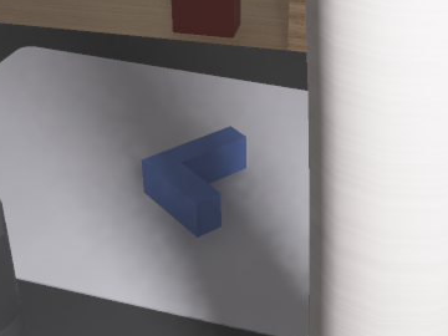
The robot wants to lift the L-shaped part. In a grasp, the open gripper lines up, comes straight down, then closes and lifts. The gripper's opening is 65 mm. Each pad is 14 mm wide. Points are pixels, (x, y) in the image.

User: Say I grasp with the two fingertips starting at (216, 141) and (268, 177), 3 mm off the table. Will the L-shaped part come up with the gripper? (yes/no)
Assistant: yes
